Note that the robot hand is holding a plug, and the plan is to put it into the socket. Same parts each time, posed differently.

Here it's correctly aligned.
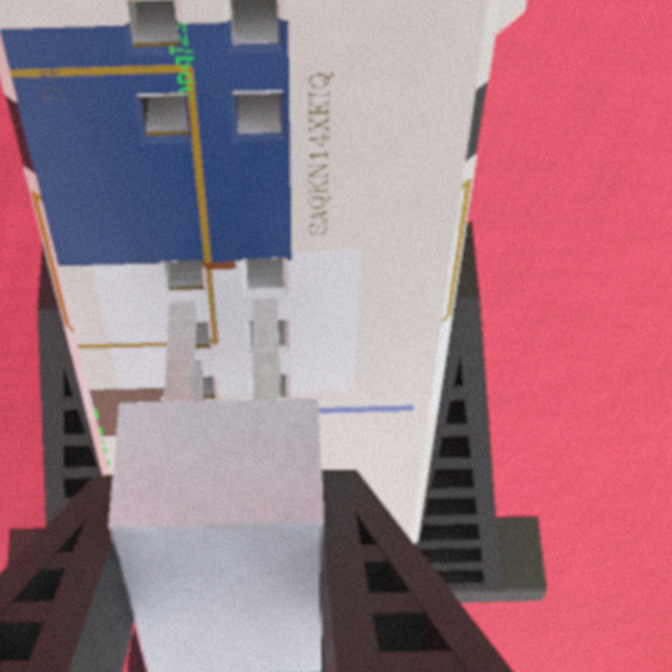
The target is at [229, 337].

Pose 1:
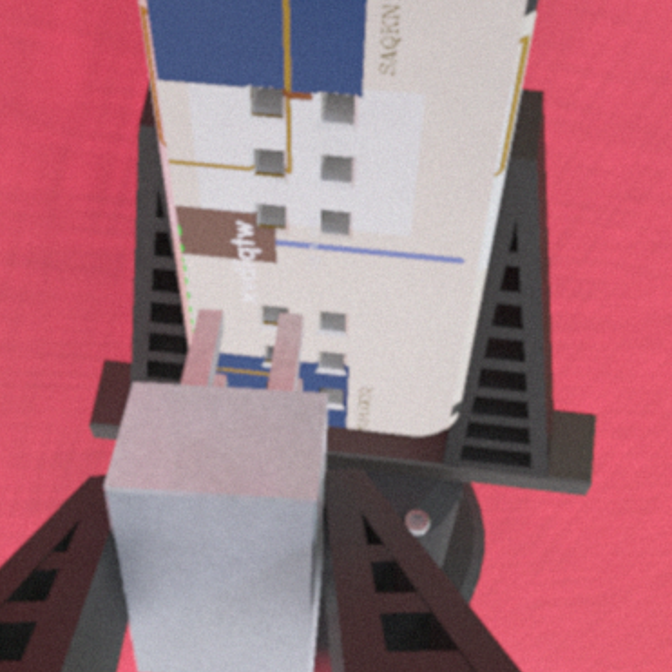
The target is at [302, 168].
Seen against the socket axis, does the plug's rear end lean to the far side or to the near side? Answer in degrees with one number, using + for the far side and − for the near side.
-12
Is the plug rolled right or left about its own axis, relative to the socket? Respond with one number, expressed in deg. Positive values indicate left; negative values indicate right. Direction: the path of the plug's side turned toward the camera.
0
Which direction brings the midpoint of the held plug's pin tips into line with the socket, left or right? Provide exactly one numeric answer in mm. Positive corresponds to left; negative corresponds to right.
-0.1
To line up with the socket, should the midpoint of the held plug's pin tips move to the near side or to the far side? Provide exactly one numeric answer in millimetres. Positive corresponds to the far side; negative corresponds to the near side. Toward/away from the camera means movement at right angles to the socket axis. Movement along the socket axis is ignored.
-1.9
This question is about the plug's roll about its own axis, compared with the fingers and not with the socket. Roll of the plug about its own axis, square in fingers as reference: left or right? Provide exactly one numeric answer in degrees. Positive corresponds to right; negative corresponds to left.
1
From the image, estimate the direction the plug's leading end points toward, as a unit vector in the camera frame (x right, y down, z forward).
[0.09, -0.76, 0.64]

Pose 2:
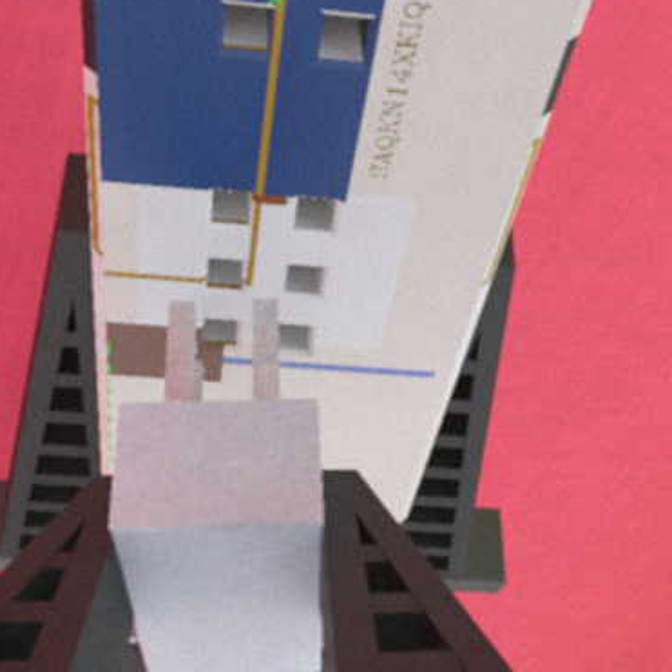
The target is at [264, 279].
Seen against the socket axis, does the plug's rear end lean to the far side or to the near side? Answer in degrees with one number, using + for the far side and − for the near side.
0
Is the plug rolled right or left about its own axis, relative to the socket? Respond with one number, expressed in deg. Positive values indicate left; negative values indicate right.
8
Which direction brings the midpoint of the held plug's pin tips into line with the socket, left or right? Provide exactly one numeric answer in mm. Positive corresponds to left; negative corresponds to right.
-3.6
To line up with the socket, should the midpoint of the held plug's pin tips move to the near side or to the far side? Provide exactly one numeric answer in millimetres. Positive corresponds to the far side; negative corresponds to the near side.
-6.3
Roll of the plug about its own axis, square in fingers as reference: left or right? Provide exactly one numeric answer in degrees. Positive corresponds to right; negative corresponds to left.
0
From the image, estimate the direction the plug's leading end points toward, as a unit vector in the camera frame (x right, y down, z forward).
[-0.02, -0.85, 0.53]

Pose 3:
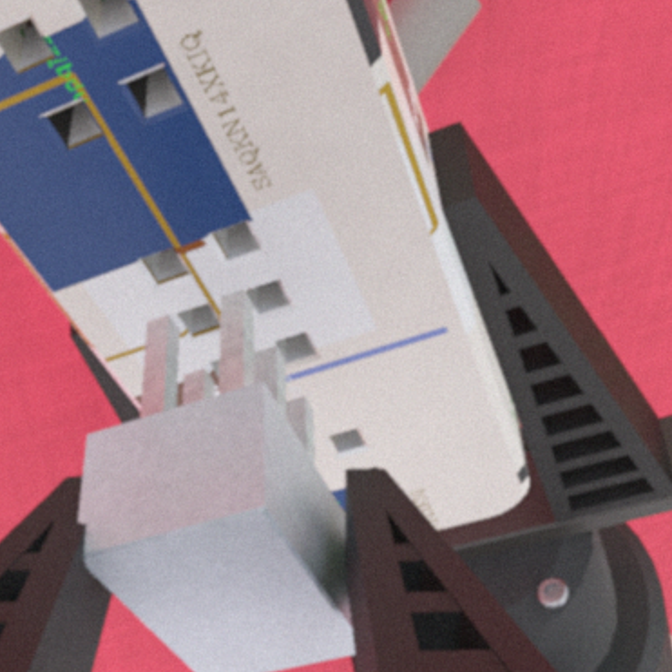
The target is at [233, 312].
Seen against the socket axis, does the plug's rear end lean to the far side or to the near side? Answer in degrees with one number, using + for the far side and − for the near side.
0
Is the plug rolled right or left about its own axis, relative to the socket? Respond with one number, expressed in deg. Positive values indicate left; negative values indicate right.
0
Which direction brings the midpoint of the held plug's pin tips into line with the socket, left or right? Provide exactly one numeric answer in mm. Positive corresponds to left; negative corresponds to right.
0.1
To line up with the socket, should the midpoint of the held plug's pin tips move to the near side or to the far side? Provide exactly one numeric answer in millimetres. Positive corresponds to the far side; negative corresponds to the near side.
-0.1
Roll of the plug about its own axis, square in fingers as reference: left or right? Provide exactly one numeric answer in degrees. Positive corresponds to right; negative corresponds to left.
-21
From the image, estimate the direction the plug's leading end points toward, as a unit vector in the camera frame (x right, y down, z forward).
[-0.02, -0.85, 0.53]

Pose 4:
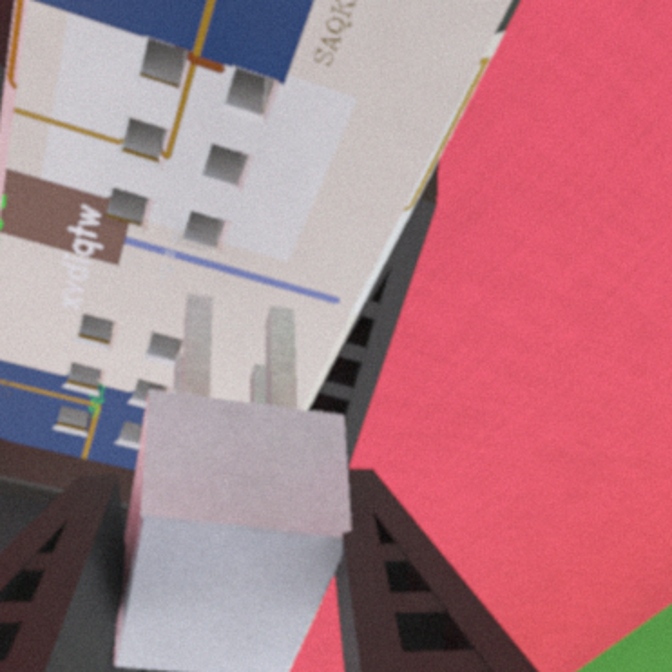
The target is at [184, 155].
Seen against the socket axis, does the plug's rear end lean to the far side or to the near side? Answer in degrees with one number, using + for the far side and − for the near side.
1
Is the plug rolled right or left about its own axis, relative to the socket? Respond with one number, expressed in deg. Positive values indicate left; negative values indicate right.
6
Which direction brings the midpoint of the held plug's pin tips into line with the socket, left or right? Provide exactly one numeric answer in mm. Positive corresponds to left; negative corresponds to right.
6.2
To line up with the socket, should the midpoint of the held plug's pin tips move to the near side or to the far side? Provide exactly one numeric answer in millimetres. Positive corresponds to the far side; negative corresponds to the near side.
-15.9
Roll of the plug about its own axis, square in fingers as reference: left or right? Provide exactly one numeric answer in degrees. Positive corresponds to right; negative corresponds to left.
13
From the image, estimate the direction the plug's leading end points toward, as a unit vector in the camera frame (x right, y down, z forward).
[-0.02, -0.85, 0.53]
